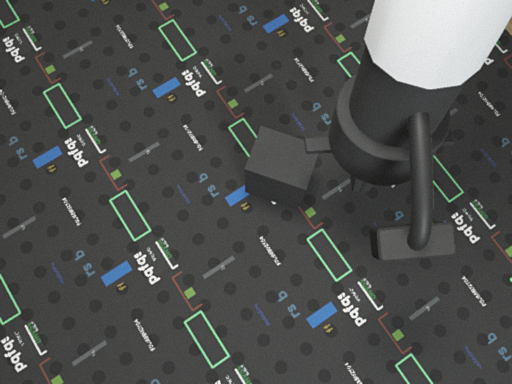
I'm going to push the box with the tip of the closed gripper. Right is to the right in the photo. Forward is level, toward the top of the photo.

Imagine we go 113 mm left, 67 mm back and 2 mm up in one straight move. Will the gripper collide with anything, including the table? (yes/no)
no
